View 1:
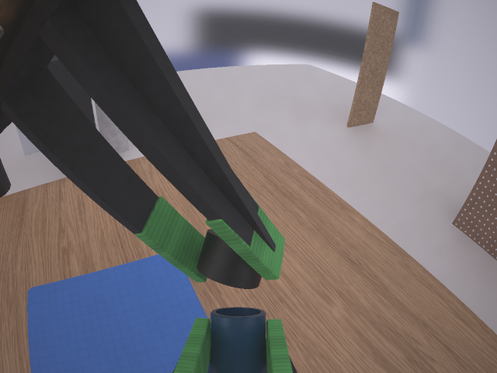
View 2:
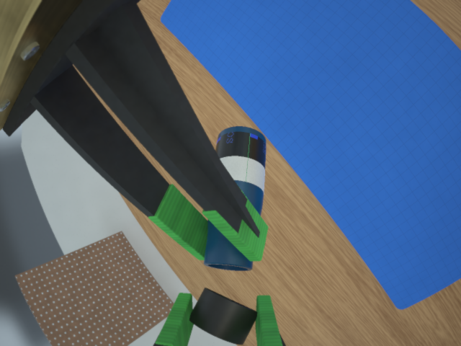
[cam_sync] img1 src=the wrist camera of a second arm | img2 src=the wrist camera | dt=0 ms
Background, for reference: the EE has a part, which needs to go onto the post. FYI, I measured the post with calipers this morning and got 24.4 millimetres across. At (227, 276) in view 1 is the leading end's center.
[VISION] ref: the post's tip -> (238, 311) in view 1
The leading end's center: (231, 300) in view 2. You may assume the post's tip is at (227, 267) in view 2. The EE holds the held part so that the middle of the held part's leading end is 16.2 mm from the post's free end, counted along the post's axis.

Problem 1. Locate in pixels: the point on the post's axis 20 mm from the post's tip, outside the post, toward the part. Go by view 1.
(238, 267)
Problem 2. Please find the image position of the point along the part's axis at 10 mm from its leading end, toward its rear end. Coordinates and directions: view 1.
(234, 255)
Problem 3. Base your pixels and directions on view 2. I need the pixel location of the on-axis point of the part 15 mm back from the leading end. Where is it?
(217, 327)
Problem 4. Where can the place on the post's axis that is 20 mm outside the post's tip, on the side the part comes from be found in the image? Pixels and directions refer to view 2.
(223, 306)
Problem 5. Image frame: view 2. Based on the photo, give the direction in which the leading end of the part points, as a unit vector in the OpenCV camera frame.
[0.44, -0.79, 0.42]
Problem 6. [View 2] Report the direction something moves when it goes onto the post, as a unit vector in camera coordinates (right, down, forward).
[0.11, -0.87, 0.48]
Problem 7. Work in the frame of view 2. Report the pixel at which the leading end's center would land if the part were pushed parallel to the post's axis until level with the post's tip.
(235, 267)
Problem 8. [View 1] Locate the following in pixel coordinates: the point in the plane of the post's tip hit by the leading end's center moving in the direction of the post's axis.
(227, 311)
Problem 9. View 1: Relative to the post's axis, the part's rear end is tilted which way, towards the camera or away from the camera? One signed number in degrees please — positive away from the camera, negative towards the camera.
-11
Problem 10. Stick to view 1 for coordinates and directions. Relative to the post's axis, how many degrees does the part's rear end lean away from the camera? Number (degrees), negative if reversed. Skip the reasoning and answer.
-11
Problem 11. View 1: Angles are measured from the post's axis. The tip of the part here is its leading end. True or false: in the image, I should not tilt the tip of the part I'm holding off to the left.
True
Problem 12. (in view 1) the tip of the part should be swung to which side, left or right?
right
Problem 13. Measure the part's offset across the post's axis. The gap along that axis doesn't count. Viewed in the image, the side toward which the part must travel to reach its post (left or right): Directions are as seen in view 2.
Left
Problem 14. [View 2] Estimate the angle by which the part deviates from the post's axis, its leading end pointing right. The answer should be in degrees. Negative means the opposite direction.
+20
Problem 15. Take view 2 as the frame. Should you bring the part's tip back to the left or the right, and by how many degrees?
The left, 20°
